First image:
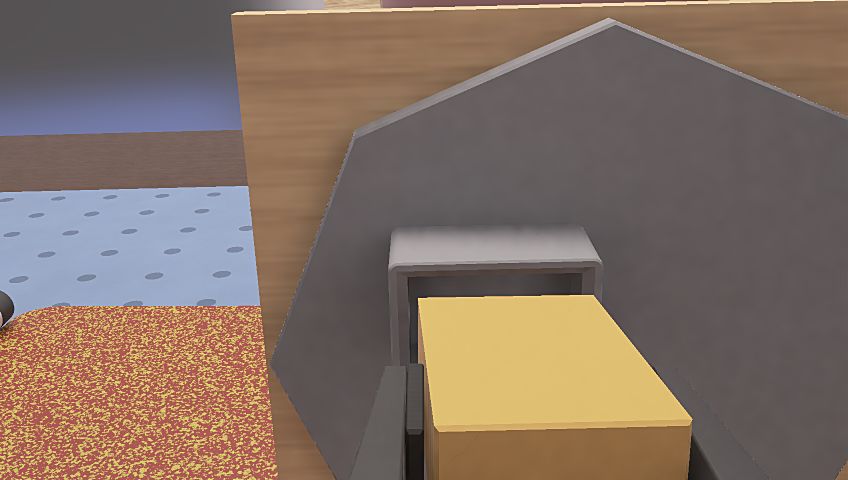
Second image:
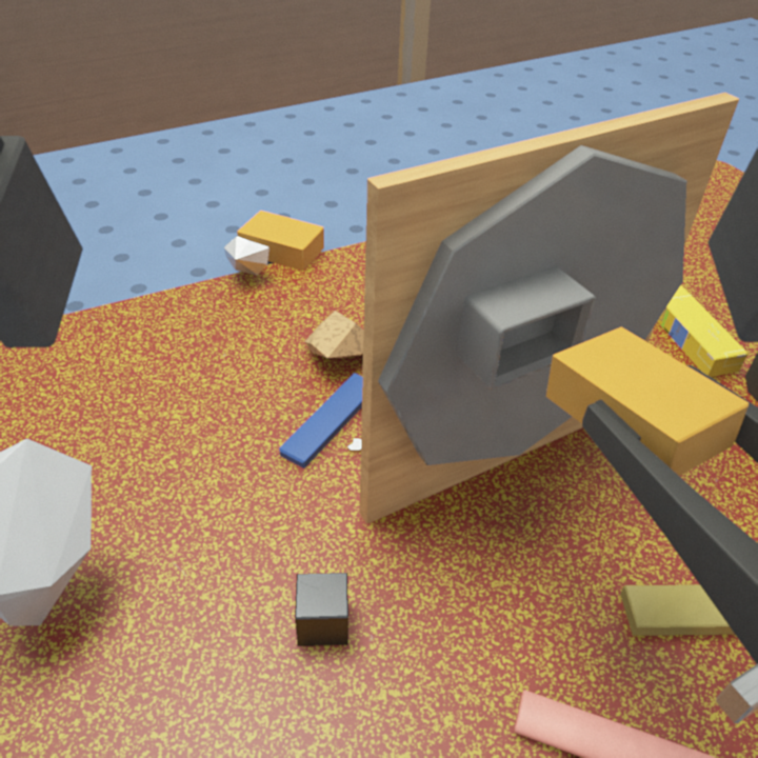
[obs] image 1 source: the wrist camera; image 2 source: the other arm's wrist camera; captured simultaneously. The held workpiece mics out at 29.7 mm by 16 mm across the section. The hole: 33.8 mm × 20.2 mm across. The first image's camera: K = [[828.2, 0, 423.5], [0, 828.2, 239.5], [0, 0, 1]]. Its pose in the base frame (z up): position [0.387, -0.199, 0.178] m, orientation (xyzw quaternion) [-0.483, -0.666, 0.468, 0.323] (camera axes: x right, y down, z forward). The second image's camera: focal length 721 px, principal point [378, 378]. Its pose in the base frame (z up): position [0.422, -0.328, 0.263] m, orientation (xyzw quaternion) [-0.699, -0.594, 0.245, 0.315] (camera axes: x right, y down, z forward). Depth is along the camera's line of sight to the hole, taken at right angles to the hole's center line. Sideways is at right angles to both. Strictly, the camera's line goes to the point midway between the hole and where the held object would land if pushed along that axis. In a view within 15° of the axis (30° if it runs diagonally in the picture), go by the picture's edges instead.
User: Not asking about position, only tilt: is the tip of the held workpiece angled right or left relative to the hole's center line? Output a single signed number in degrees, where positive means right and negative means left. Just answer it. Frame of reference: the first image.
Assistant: -4

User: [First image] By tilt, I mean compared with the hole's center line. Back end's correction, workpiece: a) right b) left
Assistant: b

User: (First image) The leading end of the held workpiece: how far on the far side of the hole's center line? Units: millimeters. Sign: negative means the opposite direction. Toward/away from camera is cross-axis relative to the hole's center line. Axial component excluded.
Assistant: -6.5

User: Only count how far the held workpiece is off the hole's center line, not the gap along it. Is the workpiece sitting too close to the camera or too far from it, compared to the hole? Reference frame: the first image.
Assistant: Too close

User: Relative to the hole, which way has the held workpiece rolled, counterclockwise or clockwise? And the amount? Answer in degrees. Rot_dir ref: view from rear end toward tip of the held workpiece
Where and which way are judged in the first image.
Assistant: clockwise, 1°

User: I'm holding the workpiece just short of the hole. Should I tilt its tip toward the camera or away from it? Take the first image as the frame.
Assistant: Toward the camera.
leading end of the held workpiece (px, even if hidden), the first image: [504, 340]
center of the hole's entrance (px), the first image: [495, 326]
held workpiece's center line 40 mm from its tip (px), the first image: [549, 455]
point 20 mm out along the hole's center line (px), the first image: [505, 378]
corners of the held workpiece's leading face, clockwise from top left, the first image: [420, 299], [589, 296], [585, 378], [421, 382]
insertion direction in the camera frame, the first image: [-0.01, -0.35, 0.94]
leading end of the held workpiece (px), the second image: [582, 360]
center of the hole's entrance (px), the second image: [543, 343]
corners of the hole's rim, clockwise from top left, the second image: [508, 335], [587, 306], [574, 351], [499, 380]
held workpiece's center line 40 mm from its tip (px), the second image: [684, 429]
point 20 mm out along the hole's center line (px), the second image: [582, 378]
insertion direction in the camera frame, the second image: [-0.49, -0.61, 0.63]
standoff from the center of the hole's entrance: 18.3 mm
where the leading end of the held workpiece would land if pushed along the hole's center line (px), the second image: [546, 328]
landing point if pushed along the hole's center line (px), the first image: [495, 295]

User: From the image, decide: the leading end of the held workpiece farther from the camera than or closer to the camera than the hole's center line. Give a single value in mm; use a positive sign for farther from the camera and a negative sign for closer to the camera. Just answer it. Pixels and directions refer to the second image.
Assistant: -4.9

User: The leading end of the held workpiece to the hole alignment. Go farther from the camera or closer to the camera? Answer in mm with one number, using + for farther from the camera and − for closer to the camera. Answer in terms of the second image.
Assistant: 4.9

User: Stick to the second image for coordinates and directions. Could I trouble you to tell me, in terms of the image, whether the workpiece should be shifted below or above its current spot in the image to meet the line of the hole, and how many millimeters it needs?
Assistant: Below, 4.4 mm
